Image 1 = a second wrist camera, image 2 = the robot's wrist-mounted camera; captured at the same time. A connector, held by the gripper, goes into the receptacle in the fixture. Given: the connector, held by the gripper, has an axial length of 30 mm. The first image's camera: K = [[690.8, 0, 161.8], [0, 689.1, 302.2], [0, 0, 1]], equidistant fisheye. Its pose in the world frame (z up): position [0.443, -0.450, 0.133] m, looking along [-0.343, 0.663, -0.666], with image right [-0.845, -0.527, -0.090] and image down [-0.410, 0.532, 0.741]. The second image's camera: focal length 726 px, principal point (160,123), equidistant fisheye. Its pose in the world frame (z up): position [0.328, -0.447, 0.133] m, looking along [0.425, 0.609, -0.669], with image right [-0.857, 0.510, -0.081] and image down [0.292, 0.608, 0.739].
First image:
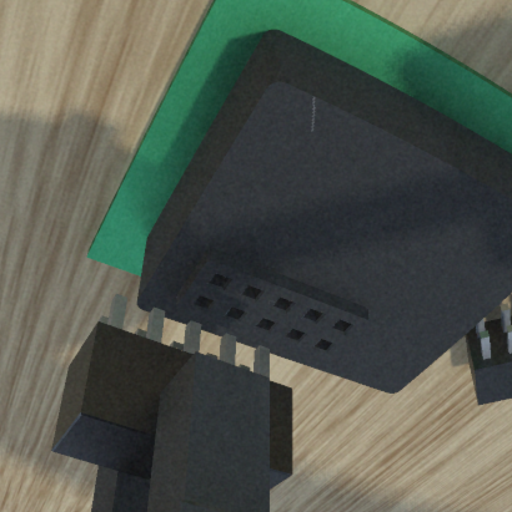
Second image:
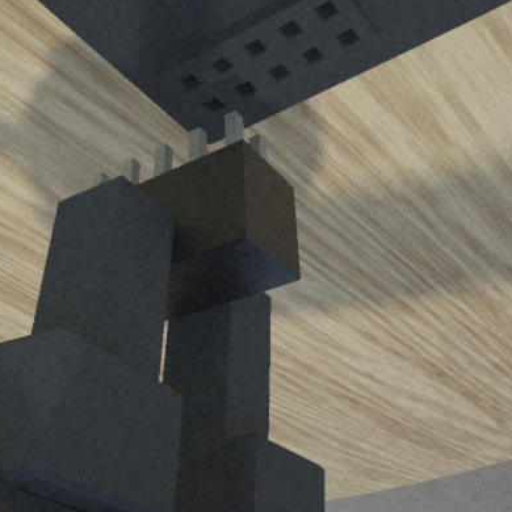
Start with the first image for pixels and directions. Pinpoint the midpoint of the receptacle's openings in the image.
(274,315)

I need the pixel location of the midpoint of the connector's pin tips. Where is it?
(184,335)

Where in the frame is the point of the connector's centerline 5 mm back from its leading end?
(182,355)

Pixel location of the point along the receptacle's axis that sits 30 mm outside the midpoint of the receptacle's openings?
(275,428)

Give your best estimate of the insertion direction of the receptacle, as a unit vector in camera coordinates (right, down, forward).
[0.09, -0.74, 0.67]

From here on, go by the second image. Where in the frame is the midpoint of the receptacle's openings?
(267,62)

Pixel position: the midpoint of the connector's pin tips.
(176,158)

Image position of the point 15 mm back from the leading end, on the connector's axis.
(174,223)

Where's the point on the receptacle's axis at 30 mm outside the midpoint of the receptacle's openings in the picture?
(270,184)

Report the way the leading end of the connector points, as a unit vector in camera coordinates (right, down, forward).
[0.04, -0.76, 0.65]

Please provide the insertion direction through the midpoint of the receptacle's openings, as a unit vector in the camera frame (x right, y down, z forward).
[0.08, -0.74, 0.67]

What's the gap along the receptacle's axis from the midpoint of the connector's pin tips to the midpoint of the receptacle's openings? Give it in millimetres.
14.5 mm

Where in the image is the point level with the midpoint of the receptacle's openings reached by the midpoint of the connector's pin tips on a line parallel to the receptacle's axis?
(181,105)

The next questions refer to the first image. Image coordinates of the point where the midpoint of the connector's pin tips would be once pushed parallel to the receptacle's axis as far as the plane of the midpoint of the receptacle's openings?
(189,284)

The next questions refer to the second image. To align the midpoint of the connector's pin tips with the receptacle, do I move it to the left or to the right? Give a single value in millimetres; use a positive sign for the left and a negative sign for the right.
-17.1

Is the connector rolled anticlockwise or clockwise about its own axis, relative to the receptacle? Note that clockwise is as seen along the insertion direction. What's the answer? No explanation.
clockwise

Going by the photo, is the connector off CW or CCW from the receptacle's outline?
It's off 2.2° CW.

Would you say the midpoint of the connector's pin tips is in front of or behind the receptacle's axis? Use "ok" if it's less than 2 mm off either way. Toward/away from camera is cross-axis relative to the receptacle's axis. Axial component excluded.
behind

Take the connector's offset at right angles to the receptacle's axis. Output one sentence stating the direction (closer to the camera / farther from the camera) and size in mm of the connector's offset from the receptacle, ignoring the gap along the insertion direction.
The connector is 12.9 mm farther from the camera.

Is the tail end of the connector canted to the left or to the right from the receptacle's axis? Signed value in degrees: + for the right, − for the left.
2.1

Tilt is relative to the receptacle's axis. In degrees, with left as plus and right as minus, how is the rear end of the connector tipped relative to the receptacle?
-2.1°

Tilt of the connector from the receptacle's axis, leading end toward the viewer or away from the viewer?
toward

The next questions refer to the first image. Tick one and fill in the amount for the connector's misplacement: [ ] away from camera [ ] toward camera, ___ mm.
Toward camera, 9.6 mm

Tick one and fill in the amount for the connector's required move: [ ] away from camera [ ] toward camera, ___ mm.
Away from camera, 9.6 mm
